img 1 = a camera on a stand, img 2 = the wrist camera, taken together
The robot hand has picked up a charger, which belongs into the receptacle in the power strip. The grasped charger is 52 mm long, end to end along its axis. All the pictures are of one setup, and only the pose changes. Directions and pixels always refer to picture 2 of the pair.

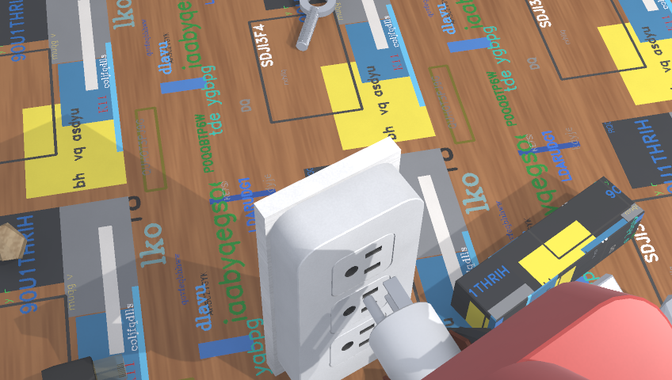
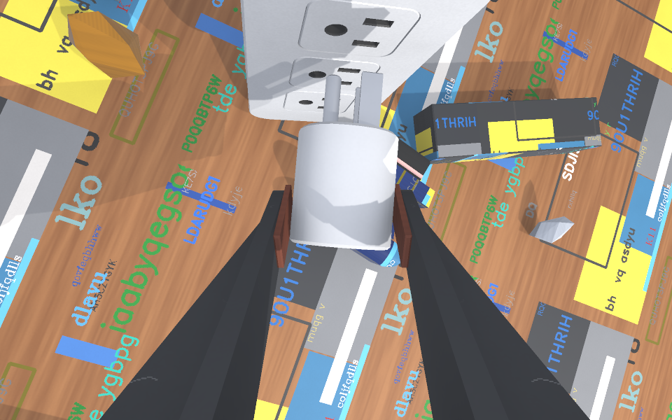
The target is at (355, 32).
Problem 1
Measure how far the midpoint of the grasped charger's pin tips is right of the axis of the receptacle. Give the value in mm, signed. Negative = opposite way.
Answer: -0.8
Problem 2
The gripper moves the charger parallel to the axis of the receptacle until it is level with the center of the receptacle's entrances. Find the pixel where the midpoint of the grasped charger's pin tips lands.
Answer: (352, 40)

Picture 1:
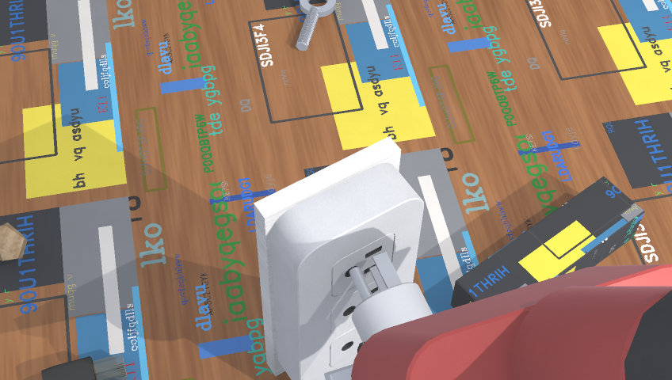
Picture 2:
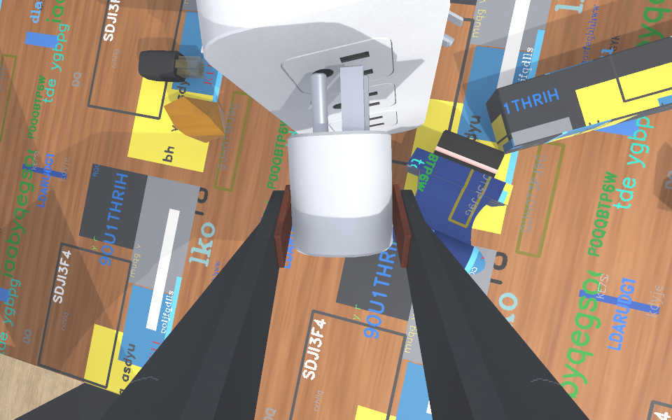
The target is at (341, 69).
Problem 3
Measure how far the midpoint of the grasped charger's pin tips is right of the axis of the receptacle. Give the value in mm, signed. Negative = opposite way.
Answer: -1.1
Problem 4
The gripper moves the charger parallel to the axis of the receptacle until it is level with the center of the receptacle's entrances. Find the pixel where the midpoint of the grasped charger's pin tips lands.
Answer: (336, 62)

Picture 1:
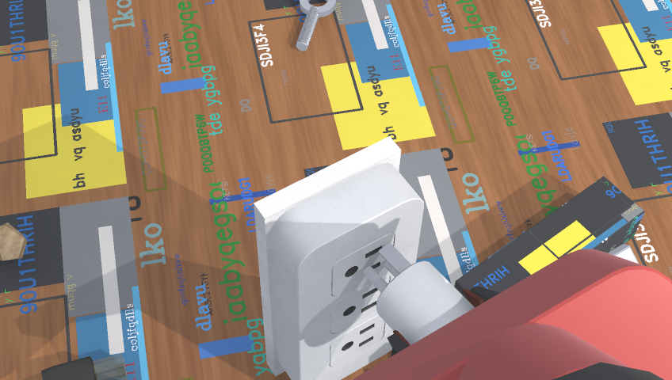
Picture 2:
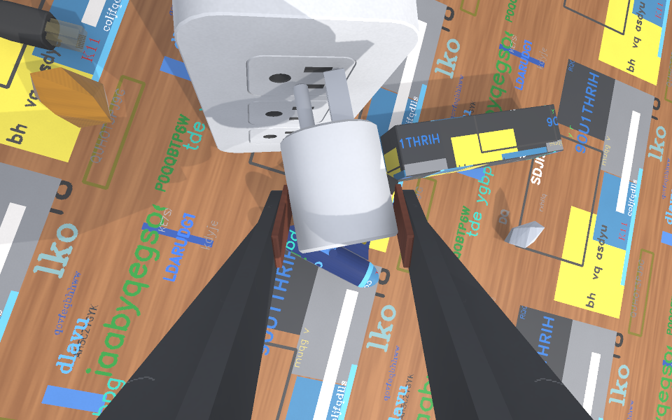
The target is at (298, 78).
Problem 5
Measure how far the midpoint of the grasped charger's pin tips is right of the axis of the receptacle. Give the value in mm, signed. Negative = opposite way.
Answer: +6.0
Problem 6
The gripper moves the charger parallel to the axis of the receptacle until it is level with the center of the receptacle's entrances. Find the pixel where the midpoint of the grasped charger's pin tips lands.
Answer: (317, 77)

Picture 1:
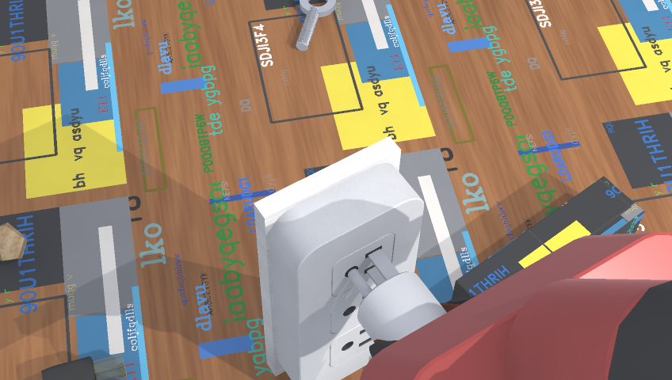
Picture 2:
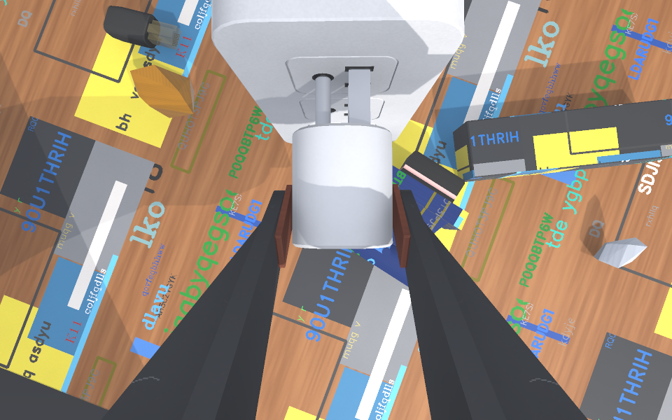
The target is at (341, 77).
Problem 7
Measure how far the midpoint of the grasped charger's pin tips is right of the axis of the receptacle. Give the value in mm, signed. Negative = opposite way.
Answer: 0.0
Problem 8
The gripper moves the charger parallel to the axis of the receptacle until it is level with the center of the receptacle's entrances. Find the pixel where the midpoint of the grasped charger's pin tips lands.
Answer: (341, 77)

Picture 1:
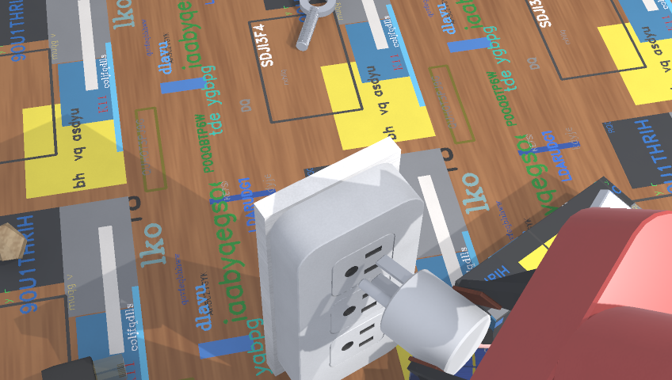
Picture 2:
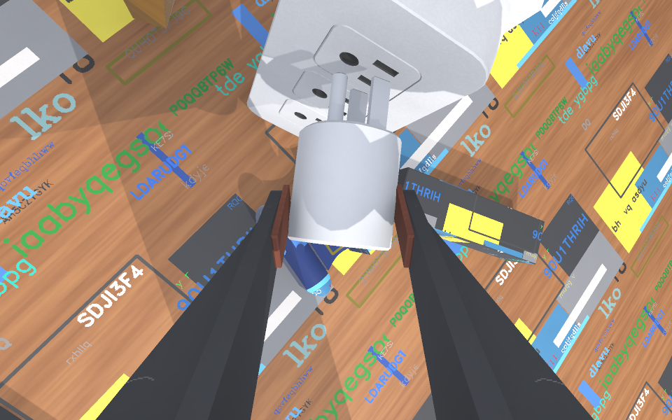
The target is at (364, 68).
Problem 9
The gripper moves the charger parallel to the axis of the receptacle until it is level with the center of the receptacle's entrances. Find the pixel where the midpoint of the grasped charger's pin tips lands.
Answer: (365, 58)

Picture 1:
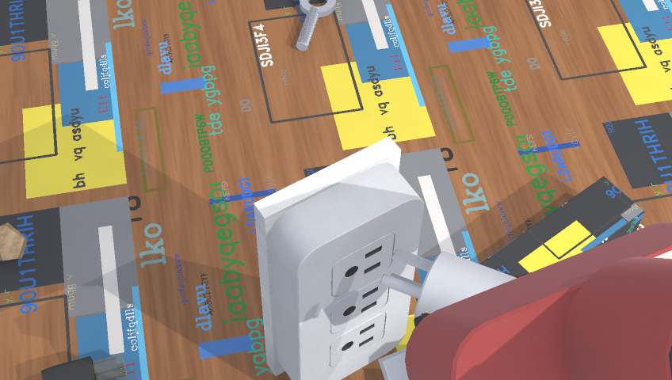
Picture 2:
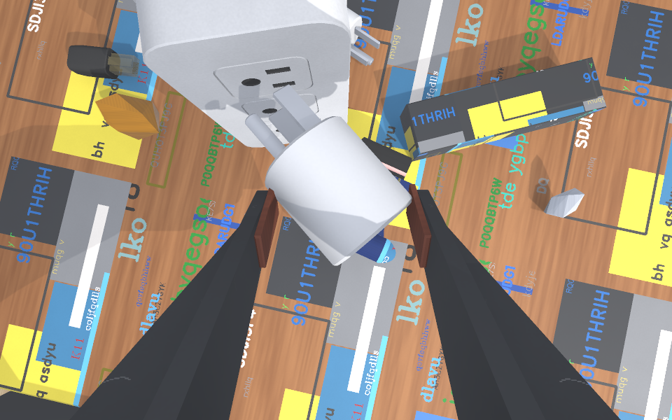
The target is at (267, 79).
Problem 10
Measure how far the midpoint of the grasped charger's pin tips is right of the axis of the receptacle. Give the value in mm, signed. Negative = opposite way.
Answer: -2.0
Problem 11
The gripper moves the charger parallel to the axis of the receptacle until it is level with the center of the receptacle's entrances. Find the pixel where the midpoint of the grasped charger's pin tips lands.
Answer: (258, 59)
